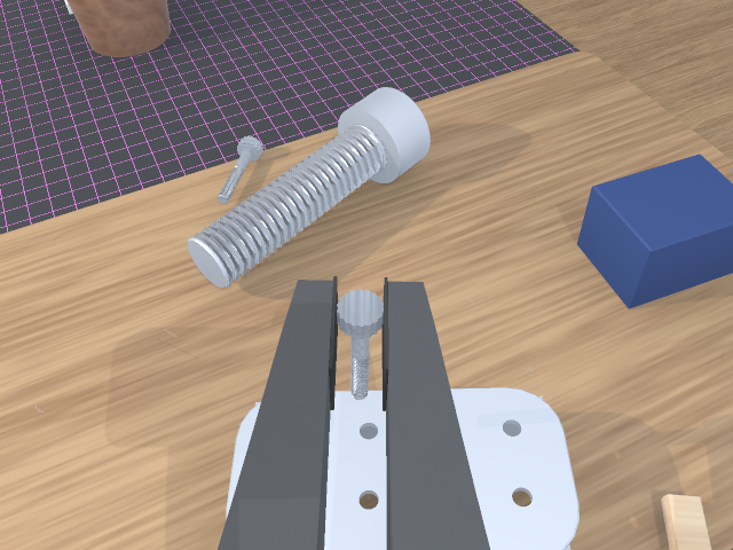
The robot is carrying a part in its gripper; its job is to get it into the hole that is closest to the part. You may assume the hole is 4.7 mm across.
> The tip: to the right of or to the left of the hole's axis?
Left

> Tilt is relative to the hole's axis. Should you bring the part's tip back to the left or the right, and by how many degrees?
The right, 3°

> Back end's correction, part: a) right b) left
b
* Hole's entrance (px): (368, 430)
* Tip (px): (359, 393)
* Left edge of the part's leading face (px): (350, 393)
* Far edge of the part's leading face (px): (358, 385)
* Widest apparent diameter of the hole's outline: 19 px
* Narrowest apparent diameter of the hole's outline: 17 px
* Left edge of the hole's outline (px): (359, 431)
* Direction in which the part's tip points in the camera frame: [-0.02, 0.67, 0.74]
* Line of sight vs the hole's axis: 29°
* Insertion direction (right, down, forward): [0.03, 0.67, 0.75]
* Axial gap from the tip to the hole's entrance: 18.5 mm
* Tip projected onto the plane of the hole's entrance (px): (363, 432)
